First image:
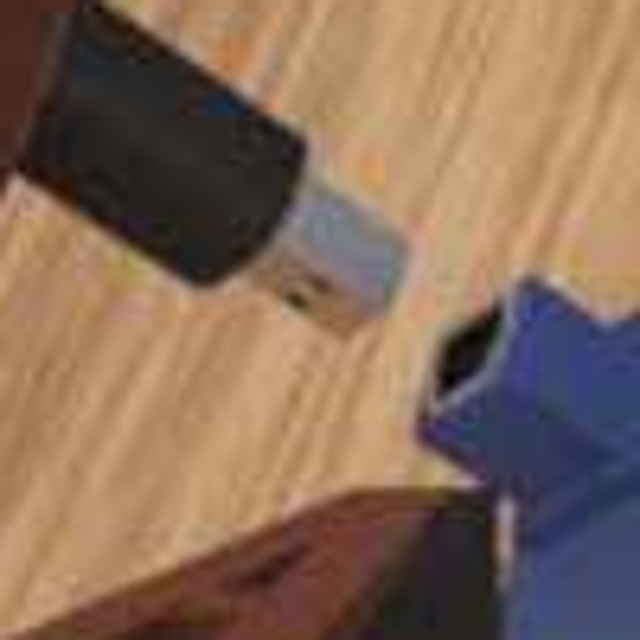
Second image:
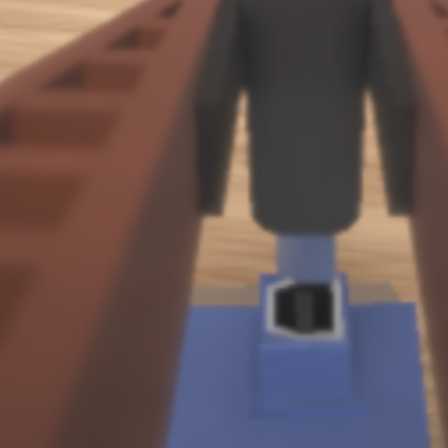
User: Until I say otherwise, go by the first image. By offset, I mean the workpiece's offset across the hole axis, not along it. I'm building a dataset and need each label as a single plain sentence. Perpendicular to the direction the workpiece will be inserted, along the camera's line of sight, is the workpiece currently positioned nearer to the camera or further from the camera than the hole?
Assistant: It is positioned further from the camera.
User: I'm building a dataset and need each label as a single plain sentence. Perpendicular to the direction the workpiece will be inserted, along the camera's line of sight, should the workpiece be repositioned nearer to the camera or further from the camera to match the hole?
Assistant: It should be repositioned nearer to the camera.
